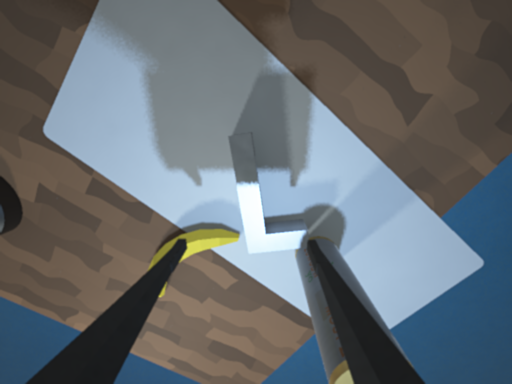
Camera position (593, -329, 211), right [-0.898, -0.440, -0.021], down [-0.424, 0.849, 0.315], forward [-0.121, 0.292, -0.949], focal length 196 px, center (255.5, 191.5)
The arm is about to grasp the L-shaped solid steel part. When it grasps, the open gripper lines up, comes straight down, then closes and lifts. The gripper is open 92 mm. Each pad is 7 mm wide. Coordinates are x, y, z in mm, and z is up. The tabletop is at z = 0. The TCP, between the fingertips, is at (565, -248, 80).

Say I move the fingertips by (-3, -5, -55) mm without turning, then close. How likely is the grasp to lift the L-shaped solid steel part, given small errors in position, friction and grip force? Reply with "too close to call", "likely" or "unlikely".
too close to call
